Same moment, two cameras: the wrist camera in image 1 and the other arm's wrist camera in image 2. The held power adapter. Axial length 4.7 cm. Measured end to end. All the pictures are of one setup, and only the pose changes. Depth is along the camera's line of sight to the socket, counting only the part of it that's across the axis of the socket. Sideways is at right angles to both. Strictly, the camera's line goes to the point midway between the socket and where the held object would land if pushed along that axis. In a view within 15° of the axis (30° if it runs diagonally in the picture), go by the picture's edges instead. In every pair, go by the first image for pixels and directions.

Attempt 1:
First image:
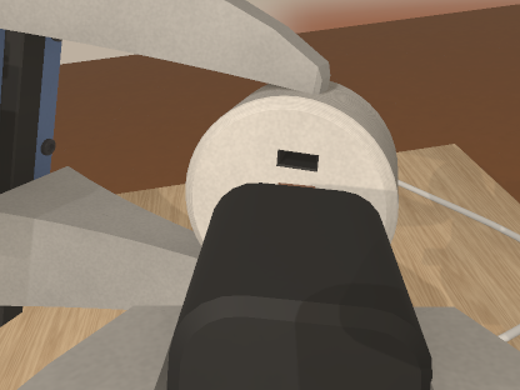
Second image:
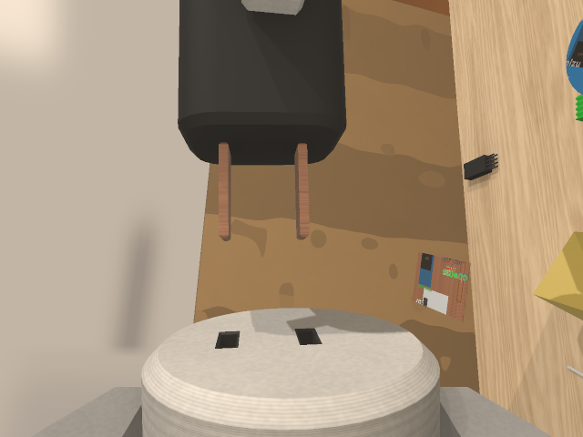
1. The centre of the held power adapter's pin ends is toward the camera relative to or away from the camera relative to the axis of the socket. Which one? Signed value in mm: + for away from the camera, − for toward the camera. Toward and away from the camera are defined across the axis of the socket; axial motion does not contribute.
-1
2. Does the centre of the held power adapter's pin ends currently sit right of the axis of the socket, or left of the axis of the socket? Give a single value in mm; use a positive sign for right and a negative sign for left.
2
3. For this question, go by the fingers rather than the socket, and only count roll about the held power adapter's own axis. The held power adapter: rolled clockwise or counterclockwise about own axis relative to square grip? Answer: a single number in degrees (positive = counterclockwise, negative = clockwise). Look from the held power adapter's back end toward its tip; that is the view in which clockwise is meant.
-6
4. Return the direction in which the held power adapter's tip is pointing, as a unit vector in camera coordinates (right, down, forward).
[0.03, -0.20, 0.98]

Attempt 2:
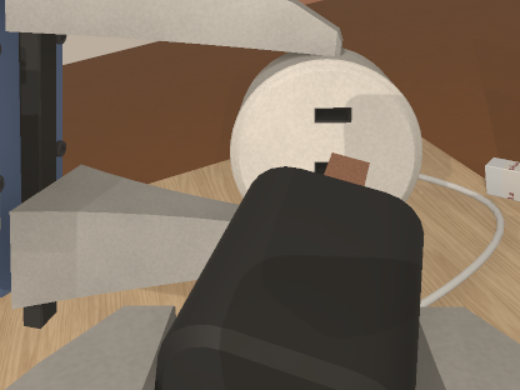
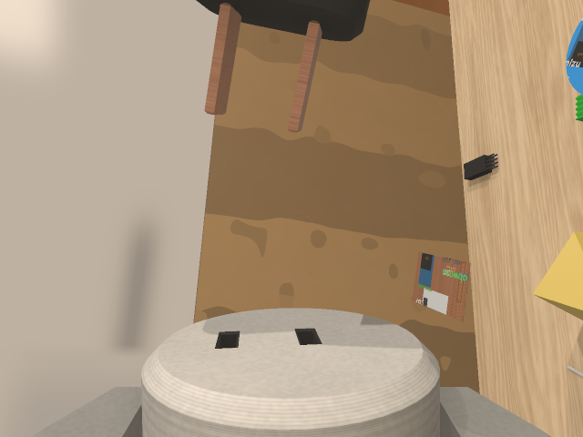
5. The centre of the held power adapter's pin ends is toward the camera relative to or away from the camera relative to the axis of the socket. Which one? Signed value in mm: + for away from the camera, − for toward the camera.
-2
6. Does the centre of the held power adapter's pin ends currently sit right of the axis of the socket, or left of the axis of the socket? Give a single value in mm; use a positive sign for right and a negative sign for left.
0
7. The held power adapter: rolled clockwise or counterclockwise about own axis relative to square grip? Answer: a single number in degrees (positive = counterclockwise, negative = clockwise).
-10
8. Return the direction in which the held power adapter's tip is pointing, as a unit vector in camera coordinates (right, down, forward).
[0.26, -0.38, 0.89]

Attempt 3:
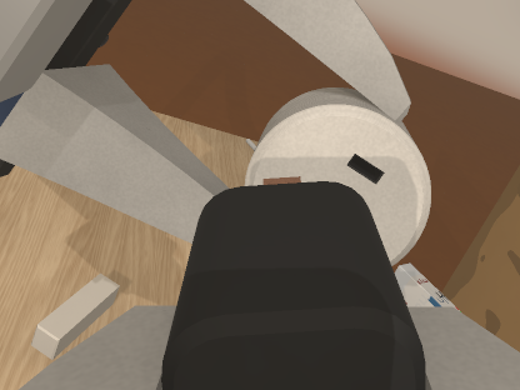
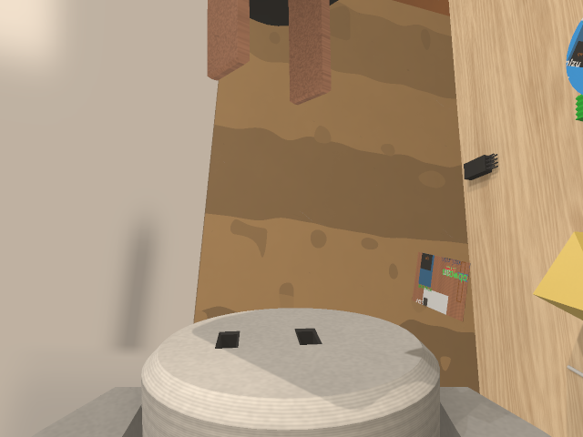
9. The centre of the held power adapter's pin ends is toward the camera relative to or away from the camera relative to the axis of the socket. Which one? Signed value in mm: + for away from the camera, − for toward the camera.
-8
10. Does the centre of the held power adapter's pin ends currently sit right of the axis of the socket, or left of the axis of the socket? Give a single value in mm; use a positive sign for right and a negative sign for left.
-13
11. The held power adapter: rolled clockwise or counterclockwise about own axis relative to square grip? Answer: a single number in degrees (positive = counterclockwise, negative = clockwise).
3
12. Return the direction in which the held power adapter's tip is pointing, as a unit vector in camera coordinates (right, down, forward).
[-0.01, -0.24, 0.97]

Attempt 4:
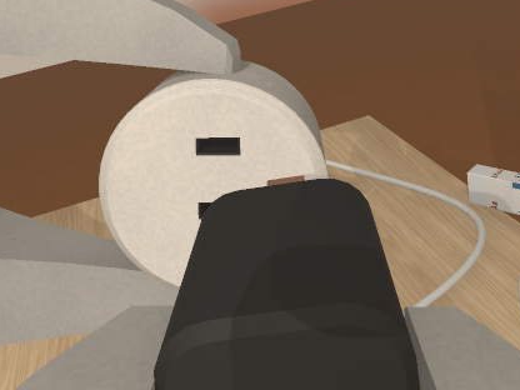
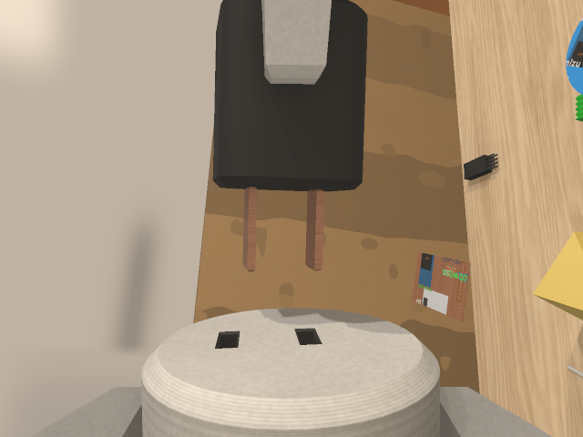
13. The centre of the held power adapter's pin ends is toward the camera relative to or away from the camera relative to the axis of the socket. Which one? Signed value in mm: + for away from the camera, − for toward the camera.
1
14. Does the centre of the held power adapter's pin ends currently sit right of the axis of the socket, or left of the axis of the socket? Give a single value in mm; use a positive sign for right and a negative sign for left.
14
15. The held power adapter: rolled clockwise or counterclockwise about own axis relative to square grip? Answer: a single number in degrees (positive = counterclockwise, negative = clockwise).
9
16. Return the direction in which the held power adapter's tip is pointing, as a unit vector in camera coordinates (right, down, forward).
[0.02, -0.24, 0.97]

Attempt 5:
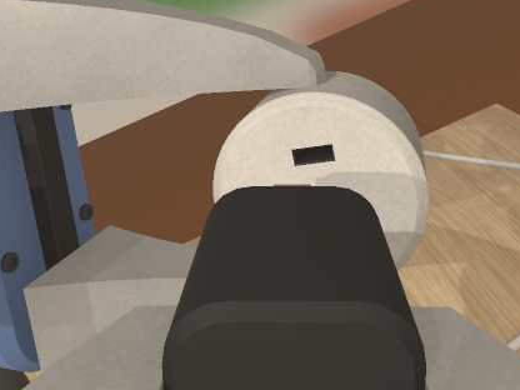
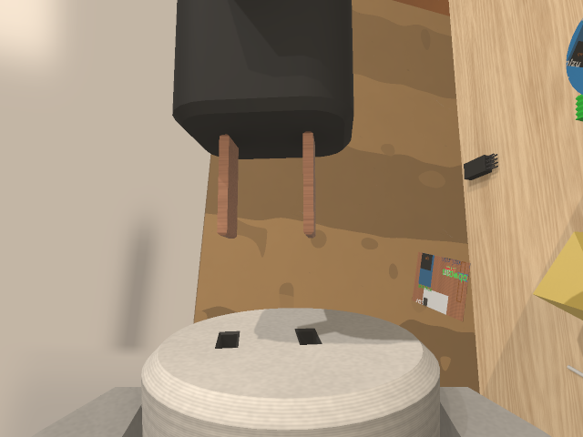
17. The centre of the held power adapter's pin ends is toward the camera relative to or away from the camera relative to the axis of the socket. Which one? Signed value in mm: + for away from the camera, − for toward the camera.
1
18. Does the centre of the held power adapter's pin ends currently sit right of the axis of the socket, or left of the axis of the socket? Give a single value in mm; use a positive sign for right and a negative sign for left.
-2
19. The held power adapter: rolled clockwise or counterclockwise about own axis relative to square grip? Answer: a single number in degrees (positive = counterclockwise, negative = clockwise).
0
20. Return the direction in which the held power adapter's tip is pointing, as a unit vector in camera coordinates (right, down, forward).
[0.03, -0.20, 0.98]
